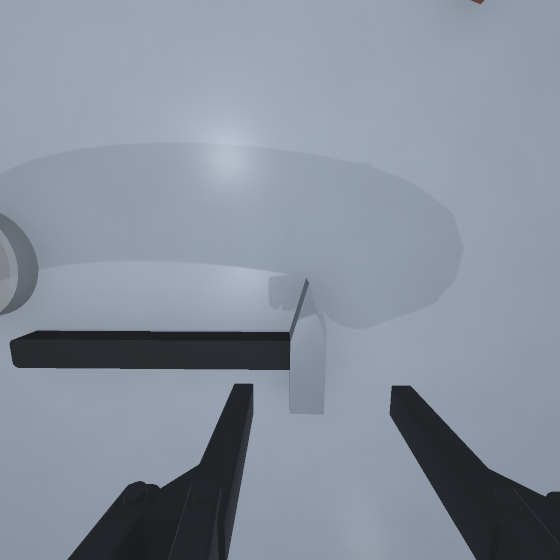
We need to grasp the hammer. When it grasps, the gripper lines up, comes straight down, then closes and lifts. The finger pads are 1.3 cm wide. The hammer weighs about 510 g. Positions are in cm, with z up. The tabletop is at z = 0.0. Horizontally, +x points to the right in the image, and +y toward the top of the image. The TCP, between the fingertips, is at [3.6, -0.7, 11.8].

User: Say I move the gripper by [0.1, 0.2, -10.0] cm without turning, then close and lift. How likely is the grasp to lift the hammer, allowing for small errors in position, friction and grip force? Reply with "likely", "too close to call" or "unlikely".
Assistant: too close to call

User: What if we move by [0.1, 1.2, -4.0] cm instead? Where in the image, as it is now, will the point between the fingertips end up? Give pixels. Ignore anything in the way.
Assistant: [313, 335]

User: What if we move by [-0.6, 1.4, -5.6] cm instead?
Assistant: [298, 322]
